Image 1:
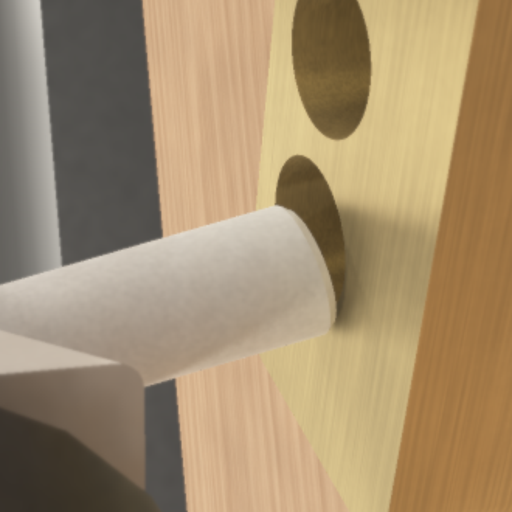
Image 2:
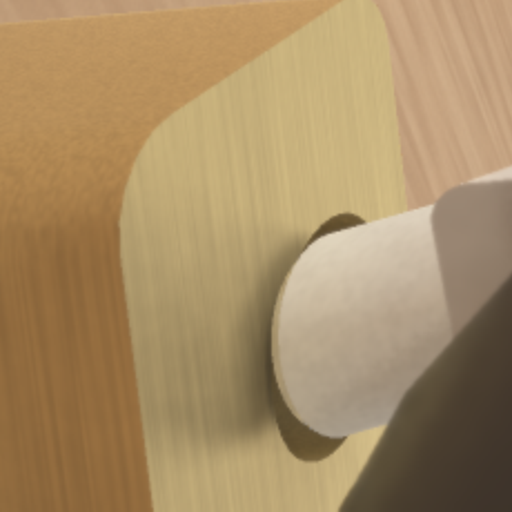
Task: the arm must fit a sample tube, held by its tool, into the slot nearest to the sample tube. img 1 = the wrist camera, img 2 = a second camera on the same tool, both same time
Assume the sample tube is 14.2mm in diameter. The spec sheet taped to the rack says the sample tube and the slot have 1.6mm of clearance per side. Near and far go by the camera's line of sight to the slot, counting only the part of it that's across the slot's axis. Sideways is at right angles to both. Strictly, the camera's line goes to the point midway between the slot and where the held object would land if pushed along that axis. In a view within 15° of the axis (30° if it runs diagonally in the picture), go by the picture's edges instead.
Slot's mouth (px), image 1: [307, 233]
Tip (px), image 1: [306, 266]
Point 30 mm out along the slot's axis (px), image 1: [39, 256]
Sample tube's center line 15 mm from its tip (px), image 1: [173, 305]
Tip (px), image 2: [327, 335]
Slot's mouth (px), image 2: [333, 333]
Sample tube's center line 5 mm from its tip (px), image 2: [391, 317]
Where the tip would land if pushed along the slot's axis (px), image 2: [307, 337]
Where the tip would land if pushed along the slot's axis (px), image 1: [320, 265]
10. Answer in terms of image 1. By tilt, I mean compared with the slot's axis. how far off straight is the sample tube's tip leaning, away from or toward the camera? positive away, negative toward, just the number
-5.4°
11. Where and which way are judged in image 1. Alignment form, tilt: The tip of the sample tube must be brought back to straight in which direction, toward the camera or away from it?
The tip must be brought back 5.4° away from the camera.
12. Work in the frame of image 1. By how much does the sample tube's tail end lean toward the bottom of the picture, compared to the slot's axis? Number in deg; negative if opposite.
10.9
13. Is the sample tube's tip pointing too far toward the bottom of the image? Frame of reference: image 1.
No
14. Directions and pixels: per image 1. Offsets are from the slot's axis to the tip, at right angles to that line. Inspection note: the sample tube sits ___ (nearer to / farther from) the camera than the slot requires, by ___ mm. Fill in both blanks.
Nearer to, 1.9 mm
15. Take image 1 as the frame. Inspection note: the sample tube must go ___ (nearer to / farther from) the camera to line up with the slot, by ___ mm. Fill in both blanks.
Farther from, 1.9 mm
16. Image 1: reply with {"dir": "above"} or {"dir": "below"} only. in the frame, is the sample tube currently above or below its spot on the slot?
{"dir": "below"}
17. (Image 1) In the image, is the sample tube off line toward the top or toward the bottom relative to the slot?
Toward the bottom
